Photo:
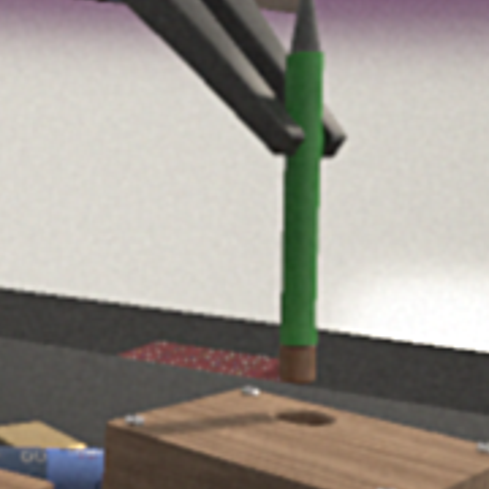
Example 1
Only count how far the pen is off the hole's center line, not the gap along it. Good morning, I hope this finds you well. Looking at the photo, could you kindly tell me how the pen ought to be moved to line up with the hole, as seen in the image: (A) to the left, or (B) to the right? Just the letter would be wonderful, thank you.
B
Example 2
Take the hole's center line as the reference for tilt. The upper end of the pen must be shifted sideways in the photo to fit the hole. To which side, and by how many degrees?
Right, 5°
